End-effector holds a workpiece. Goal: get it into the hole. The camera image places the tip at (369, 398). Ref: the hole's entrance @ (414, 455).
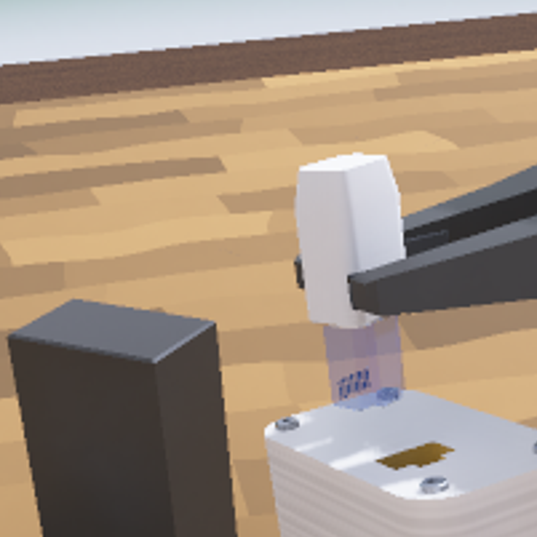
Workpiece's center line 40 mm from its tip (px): (342, 165)
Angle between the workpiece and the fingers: 90°
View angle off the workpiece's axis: 71°
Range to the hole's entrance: 24.0 cm
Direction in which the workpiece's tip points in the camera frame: [0.12, 0.90, 0.41]
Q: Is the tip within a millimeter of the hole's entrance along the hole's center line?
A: No
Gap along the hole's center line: 7.0 mm
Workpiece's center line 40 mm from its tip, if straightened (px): (338, 164)
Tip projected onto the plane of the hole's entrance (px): (374, 436)
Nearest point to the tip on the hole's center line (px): (409, 415)
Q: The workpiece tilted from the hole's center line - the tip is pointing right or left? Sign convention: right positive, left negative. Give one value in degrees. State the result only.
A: -1
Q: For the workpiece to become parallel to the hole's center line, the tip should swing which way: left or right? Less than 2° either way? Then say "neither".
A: neither
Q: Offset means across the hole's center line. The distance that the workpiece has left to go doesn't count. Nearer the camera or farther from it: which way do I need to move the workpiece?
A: Nearer the camera.
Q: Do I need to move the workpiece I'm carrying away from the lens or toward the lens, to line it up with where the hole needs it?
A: I need to move it toward the lens.
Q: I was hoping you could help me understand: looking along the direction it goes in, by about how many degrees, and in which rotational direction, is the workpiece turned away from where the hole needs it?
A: 16° counterclockwise
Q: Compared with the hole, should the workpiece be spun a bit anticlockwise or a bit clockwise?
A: clockwise
